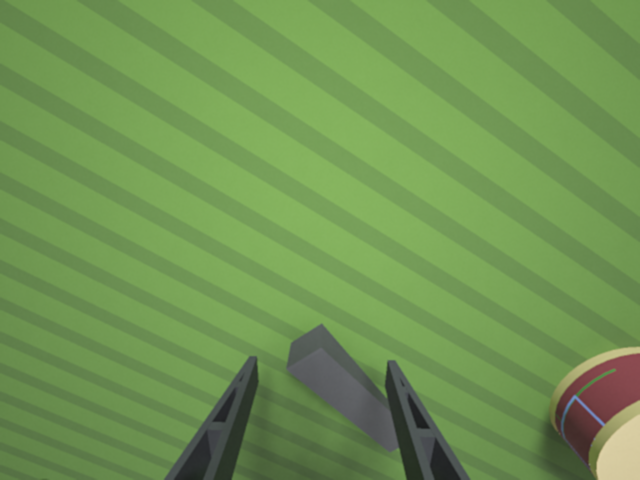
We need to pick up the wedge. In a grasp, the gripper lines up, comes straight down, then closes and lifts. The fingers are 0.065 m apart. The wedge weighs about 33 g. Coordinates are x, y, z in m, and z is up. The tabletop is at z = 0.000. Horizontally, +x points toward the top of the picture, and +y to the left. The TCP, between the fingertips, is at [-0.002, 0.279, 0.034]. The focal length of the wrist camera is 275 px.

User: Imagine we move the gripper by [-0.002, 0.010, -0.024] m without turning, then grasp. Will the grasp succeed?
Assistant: No.

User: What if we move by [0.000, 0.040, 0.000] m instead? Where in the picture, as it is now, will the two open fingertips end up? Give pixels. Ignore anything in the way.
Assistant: [181, 368] and [307, 371]

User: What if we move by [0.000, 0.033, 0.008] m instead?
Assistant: [186, 380] and [320, 384]

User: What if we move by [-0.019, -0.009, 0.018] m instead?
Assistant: [269, 432] and [409, 436]

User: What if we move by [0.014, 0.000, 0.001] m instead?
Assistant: [255, 347] and [388, 351]

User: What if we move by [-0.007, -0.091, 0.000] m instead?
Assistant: [437, 382] and [566, 386]

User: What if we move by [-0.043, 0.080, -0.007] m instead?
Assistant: [130, 417] and [239, 420]

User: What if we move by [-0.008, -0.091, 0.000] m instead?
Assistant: [435, 385] and [563, 389]
